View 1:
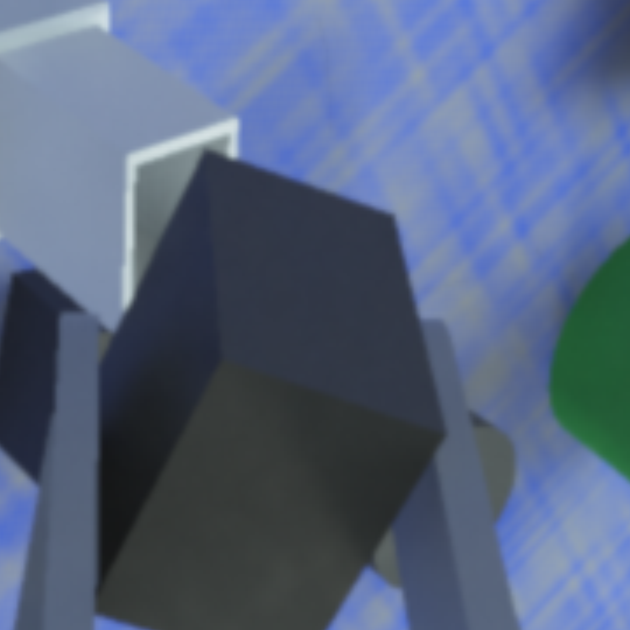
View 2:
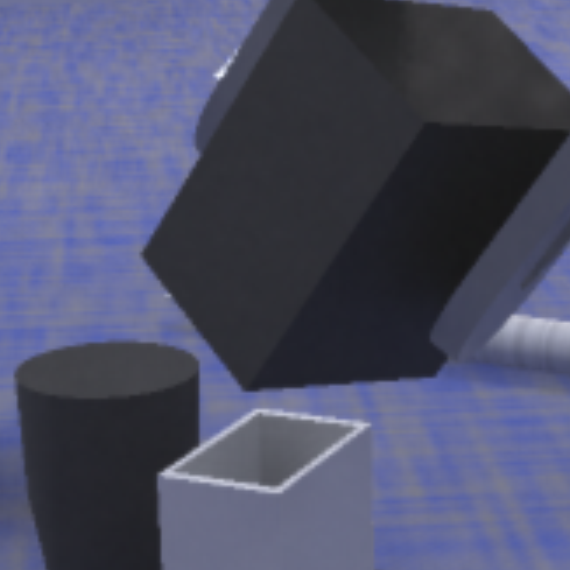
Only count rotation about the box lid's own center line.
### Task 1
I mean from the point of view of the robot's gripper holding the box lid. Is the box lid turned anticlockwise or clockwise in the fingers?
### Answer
Clockwise

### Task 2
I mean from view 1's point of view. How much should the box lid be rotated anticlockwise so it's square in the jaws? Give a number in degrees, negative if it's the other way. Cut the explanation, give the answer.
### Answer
+21

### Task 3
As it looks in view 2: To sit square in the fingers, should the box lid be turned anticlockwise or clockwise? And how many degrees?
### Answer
21 degrees anticlockwise
